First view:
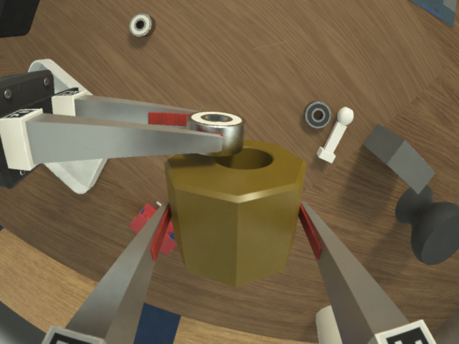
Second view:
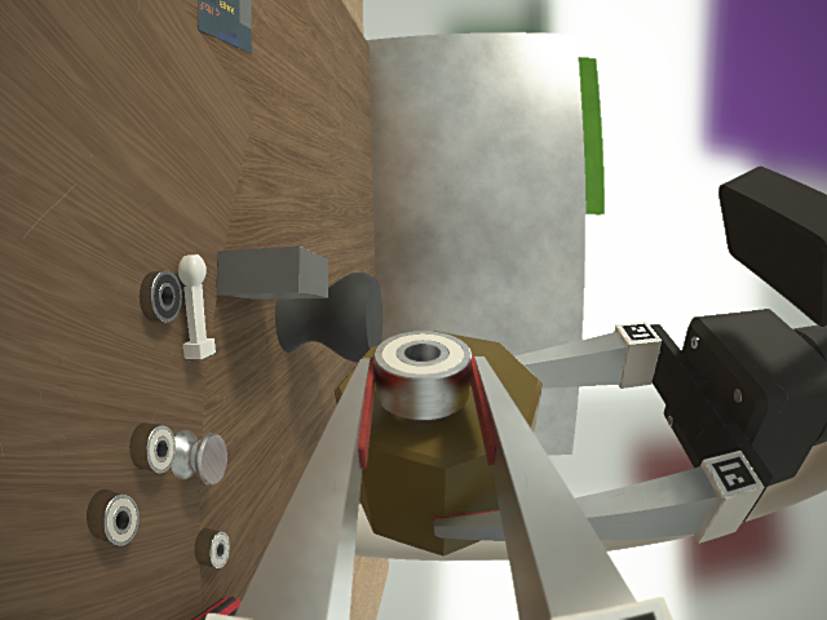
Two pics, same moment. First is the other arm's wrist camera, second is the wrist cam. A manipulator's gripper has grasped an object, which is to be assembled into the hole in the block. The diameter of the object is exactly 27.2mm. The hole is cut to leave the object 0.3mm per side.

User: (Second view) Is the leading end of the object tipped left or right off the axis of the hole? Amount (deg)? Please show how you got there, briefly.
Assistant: Leading end at (422, 391)
10 mm back along its center line: (422, 362)
If it were straight, that would be at (422, 364)
The difference has a component of 0.7 px right
At about 3.56 px/mm, that's 0.7 / 3.56 = 0.2 mm
Its tail end leans asin(0.2 / 10) = 1° that way, so its leading end points left
Answer: left, 1 deg
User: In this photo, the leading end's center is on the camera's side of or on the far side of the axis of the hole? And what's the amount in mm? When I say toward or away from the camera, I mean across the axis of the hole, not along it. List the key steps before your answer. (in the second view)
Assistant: The second view: leading end at (422, 391), hole at (427, 377)
The first view: leading end at (214, 144), hole at (243, 156)
Let g be the gap along the axis, d the offset away from the second view's camera, and s the offset to the right in the second view
s ≈ -1.5 mm
In the second view it looks -4.2 mm out along the axis: 0.79 g + 0.61 d = -4.2
In the first view it looks -13.9 mm across the axis (right is positive): 1.0 d + 0.06 s = -13.9
Solving: g = 5.3 mm, d = -13.8 mm
Answer: camera's side, 13.8 mm
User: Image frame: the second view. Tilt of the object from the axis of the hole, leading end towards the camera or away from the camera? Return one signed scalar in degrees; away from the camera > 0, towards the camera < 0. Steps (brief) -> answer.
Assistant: Leading end at (422, 391)
10 mm back along its center line: (422, 362)
If it were straight, that would be at (422, 364)
The difference has a component of 1.9 px away from the camera
At about 2.09 px/mm, that's 1.9 / 2.09 = 0.9 mm
Its tail end leans asin(0.9 / 10) = 5° that way, so its leading end points towards the camera
Answer: -5
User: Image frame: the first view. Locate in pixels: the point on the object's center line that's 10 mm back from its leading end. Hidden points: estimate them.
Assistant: (216, 124)
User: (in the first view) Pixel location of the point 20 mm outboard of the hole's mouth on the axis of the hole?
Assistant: (244, 115)
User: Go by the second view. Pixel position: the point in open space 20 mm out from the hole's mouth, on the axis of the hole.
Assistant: (426, 324)
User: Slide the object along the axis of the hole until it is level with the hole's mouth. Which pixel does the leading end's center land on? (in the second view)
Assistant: (423, 405)
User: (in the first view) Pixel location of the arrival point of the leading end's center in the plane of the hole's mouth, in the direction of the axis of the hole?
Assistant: (214, 155)
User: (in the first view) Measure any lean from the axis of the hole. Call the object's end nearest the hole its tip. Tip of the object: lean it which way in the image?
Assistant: Right
